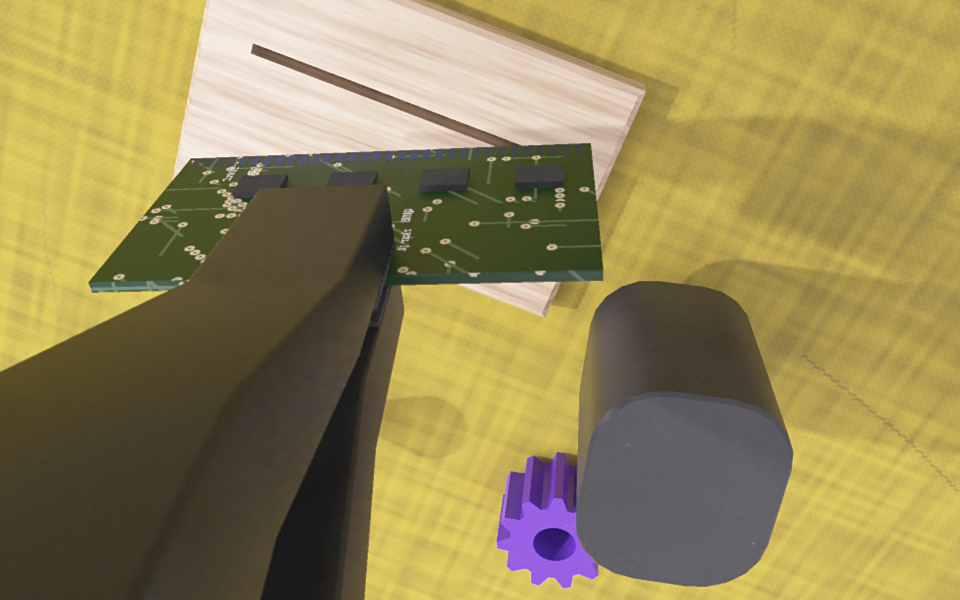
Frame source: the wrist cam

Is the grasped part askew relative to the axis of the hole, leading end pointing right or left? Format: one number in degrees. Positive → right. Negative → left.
-3

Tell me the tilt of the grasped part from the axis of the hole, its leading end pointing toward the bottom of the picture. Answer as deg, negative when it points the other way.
-7

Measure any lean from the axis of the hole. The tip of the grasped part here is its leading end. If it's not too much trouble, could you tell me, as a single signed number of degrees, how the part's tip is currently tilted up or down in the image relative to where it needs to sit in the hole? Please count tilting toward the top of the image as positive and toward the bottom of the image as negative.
+7°

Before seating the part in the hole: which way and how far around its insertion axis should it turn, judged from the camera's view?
clockwise 23°

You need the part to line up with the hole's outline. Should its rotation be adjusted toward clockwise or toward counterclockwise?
It should be adjusted toward clockwise.

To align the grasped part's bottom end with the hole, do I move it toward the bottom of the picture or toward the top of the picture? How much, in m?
0.0002 m up
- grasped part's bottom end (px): (387, 154)
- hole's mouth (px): (416, 111)
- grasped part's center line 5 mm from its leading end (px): (382, 167)

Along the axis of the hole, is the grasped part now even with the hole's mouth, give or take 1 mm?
no
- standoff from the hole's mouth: 0.0273 m
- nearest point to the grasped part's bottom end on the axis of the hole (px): (386, 153)
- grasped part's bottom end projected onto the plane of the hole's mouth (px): (417, 112)
